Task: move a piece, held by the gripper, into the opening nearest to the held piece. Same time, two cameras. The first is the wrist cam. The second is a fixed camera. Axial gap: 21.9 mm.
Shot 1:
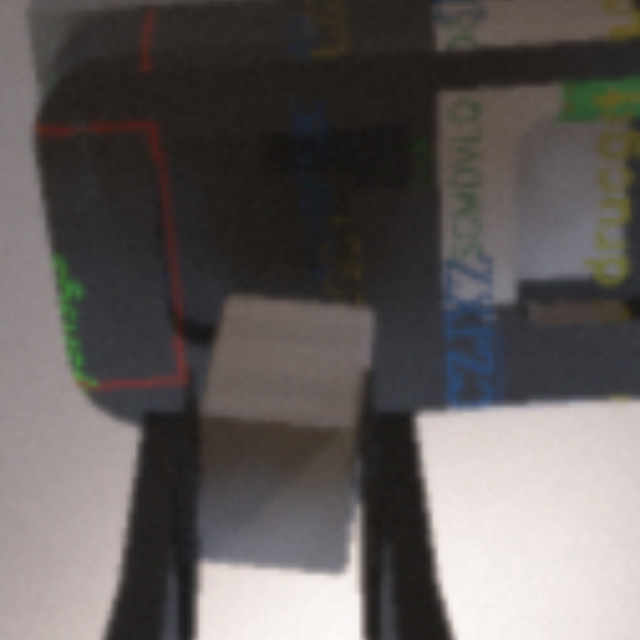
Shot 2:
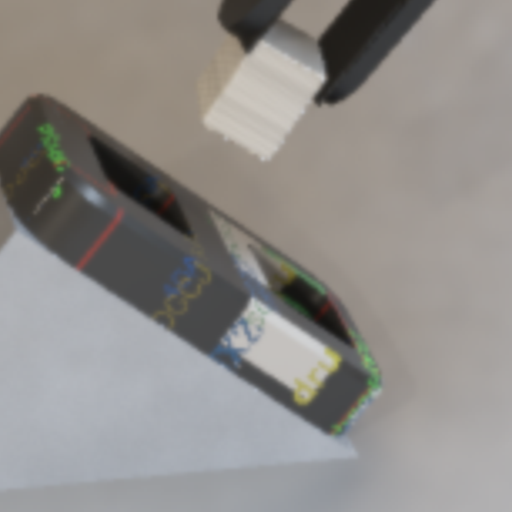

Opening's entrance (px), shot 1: (255, 243)
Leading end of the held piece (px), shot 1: (296, 376)
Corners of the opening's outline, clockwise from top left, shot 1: (146, 143), (346, 129), (358, 337), (172, 349)
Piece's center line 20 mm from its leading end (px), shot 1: (275, 495)
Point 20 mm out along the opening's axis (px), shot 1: (254, 330)
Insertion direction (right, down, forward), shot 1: [0.00, -0.57, 0.82]
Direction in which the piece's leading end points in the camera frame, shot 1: [0.12, -0.64, 0.76]
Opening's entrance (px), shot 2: (140, 186)
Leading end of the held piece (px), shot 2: (231, 122)
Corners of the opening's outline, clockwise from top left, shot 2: (84, 129), (172, 189), (198, 245), (107, 183)
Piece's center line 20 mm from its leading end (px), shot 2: (287, 41)
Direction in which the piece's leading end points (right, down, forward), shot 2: [-0.54, 0.81, 0.23]
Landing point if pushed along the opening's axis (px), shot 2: (162, 208)
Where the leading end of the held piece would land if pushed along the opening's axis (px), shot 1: (295, 279)
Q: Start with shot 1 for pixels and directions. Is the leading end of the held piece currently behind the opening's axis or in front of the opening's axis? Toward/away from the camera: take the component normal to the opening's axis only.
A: Behind
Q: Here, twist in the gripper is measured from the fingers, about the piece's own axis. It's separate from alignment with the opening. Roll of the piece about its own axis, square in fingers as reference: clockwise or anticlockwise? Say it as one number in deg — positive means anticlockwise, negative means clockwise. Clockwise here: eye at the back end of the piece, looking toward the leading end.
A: -2
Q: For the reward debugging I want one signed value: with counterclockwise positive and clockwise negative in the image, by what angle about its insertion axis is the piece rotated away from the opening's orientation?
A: -6°
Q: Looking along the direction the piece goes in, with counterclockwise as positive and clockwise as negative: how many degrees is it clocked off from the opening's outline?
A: -6°
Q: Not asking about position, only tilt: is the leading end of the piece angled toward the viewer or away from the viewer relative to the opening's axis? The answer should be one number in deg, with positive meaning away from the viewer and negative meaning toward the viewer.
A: -5
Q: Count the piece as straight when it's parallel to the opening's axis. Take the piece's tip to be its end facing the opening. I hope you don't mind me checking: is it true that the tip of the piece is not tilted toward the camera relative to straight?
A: No
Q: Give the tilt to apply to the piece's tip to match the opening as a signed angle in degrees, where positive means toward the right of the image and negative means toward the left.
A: -7°
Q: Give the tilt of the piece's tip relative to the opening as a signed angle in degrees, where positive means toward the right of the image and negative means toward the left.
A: +7°
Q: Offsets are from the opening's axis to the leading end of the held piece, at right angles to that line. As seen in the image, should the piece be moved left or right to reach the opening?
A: Left
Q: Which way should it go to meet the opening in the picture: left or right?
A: Left
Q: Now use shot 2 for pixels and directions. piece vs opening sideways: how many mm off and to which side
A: 6 mm, right
